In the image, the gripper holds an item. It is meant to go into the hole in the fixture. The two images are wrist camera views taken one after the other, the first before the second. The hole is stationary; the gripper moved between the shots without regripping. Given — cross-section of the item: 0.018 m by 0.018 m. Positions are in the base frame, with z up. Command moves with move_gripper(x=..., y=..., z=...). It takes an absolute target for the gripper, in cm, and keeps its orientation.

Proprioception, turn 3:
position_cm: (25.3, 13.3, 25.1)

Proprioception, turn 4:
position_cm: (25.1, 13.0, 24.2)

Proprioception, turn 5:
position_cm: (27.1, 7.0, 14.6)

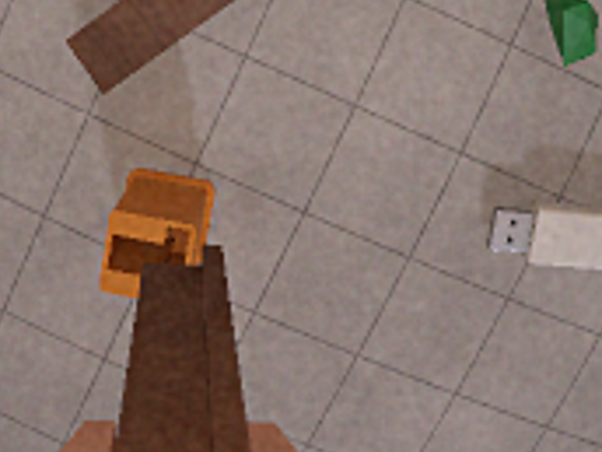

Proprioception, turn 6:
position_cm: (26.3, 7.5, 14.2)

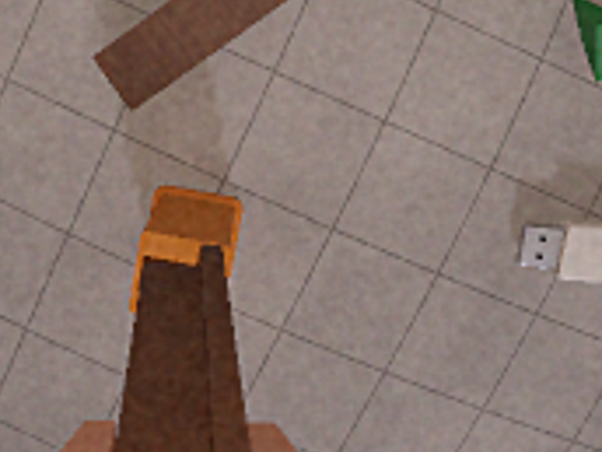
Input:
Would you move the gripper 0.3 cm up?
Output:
move_gripper(x=26.3, y=7.5, z=14.5)
